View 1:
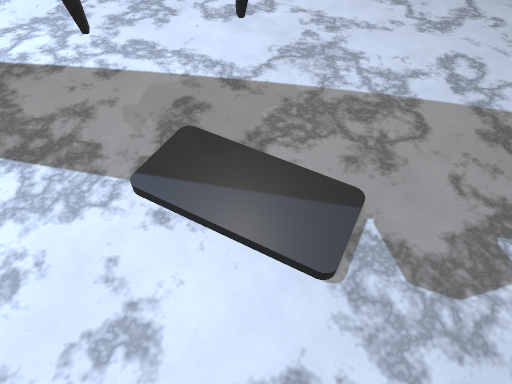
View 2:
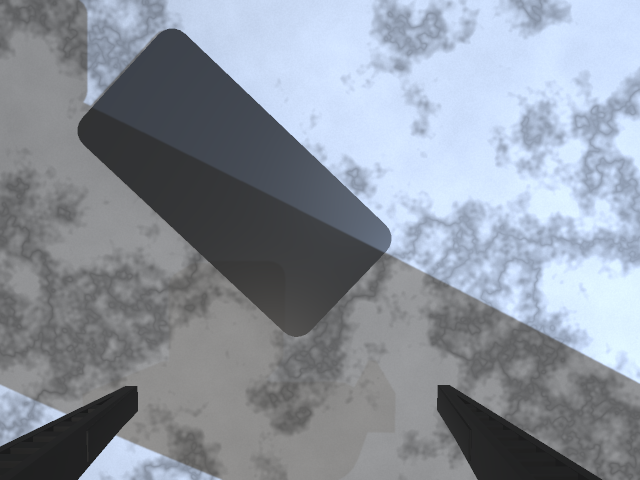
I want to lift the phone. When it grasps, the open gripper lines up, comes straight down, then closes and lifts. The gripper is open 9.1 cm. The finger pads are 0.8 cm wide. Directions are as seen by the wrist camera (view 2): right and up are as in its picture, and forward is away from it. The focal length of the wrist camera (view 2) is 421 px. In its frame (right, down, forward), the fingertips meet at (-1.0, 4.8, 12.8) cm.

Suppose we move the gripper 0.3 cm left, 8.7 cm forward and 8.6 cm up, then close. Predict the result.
A finger hits the phone on the way in.

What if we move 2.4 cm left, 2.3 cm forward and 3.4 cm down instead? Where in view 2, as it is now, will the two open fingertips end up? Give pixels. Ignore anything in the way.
(99, 468) and (353, 468)

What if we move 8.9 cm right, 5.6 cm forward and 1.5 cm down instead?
(397, 385) and (606, 384)

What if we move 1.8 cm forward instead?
(159, 379) and (423, 378)
